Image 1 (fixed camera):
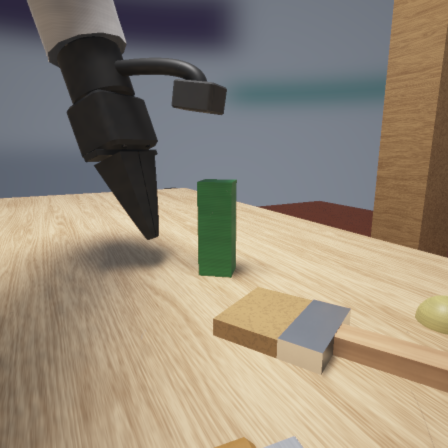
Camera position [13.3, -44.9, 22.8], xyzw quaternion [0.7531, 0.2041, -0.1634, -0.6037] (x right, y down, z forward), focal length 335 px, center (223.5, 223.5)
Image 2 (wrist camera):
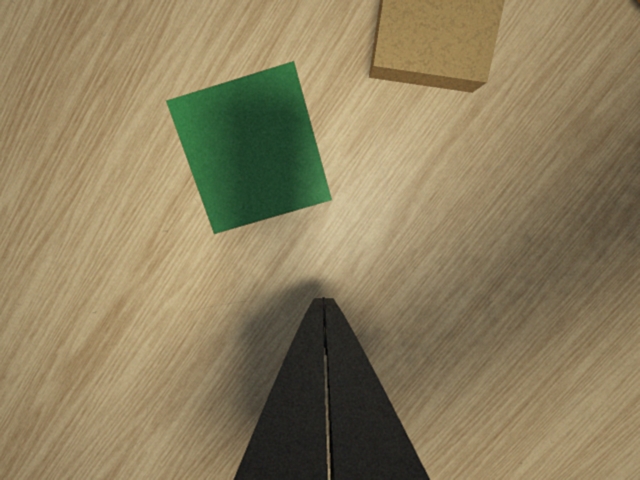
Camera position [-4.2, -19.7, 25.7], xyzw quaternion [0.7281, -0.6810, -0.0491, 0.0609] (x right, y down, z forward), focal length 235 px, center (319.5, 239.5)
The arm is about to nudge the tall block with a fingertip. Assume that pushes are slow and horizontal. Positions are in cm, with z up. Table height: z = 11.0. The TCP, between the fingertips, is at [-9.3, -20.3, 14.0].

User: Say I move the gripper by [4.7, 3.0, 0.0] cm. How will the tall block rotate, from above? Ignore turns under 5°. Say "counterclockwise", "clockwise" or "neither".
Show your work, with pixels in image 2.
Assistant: The push goes from [323, 302] to [269, 208].
In image 2, it goes mostly up.
The center of mass is at [281, 174]. Projected to the push's height, it's at [285, 178].
The push's line passes left of the center of mass.
Pushing up, left of the center of mass, turns it clockwise.
Answer: clockwise
